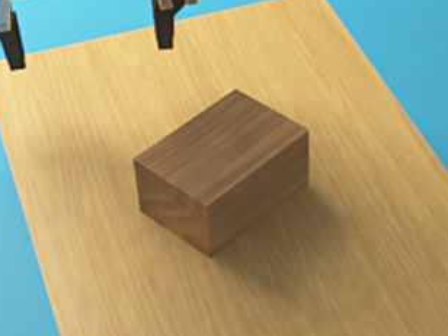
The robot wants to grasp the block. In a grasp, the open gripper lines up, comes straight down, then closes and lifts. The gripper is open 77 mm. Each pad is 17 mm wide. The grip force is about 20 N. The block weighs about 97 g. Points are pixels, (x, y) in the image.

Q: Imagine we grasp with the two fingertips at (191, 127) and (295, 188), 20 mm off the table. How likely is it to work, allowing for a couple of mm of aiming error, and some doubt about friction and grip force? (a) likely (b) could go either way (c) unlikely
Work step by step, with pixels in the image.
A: Way in: clear.
The fingers overlap it by 18 mm from their tips.
Width at the pads: 53 mm
Once gripped, the pads press on it head-on.
Weight: about 97 g
Center of mass: (223, 171), 14 mm horizontally from the middle of where it's gripped
The pads can hold that.
Answer: a
